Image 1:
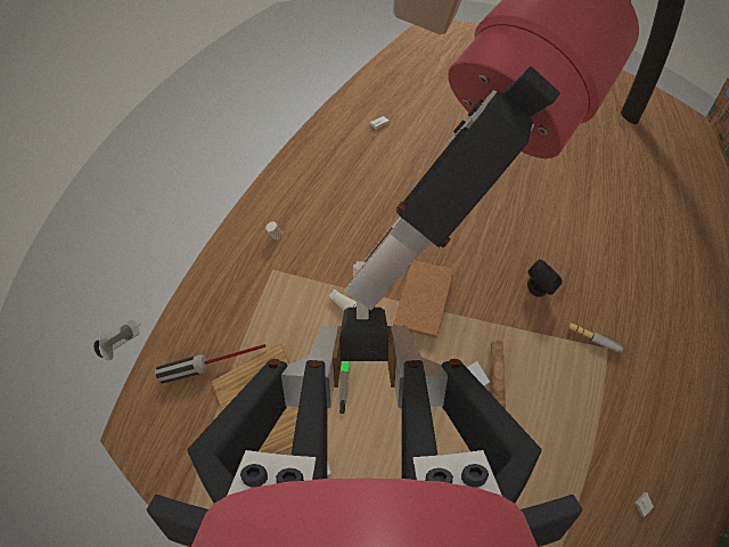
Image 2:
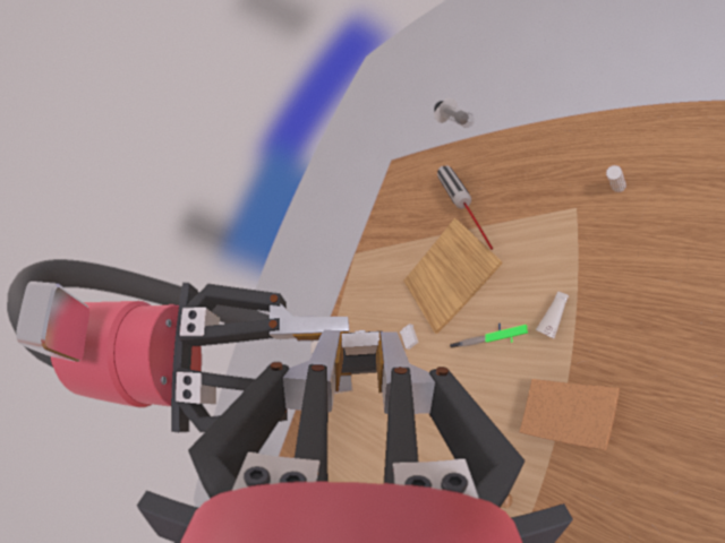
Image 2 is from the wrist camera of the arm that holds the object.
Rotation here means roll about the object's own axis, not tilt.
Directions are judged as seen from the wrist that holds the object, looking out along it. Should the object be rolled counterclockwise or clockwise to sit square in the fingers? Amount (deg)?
Clockwise, 5°
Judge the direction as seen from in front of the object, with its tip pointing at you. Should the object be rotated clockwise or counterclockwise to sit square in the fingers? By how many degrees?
Counterclockwise, 5°
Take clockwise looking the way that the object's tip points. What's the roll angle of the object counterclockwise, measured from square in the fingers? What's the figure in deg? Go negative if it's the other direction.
5
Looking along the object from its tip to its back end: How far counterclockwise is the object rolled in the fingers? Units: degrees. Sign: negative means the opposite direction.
-5
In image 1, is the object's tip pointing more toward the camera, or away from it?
Away
